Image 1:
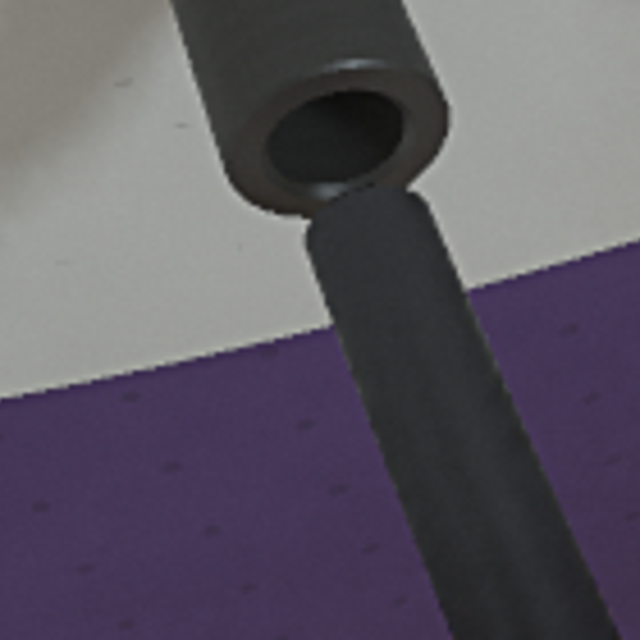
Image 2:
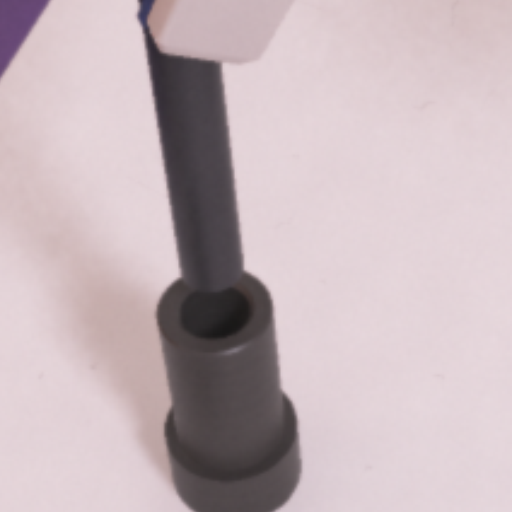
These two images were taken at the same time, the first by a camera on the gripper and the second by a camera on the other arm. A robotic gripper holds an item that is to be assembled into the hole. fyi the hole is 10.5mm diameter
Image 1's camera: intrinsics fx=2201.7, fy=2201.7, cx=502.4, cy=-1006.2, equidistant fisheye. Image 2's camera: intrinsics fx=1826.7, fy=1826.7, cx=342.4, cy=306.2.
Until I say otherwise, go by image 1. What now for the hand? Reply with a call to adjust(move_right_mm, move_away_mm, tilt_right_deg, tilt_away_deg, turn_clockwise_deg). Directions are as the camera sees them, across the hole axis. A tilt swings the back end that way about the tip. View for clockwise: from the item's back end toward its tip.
adjust(0.3, 0.4, 0, 0, 0)
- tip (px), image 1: (364, 219)
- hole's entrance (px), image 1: (339, 145)
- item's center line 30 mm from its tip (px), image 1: (498, 550)
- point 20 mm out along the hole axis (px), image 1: (419, 346)
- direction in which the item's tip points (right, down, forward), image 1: [-0.32, -0.29, 0.90]
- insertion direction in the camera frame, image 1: [-0.32, -0.29, 0.90]
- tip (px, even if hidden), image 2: (212, 272)
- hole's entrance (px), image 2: (214, 308)
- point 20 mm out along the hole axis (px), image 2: (201, 216)
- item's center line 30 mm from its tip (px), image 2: (192, 122)
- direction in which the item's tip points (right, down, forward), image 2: [0.03, 0.64, 0.77]
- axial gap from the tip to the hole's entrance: 7.9 mm
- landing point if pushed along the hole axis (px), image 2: (217, 307)
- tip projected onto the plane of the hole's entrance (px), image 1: (334, 143)
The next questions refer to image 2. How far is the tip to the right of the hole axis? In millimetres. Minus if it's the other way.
0.5
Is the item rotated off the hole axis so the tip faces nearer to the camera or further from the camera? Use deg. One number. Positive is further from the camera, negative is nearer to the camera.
0
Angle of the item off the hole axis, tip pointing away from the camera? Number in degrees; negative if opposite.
0
